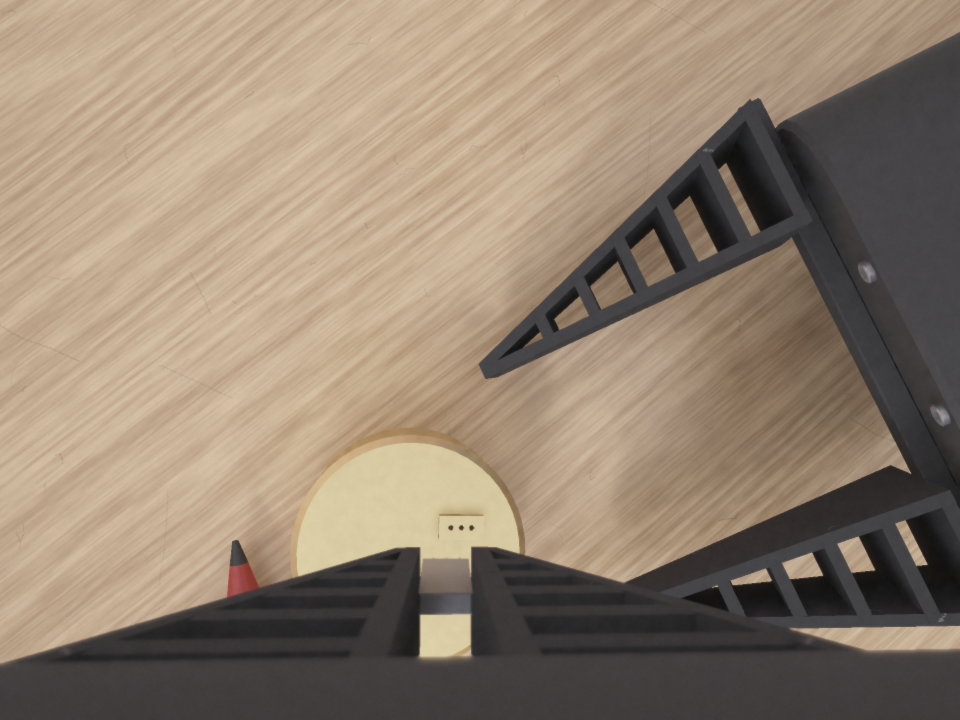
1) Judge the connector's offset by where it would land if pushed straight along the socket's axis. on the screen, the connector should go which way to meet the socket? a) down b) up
a
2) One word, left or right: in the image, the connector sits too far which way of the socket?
left
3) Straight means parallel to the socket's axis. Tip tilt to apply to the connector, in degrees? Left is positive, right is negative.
+3.8°
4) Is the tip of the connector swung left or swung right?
It's swung right.
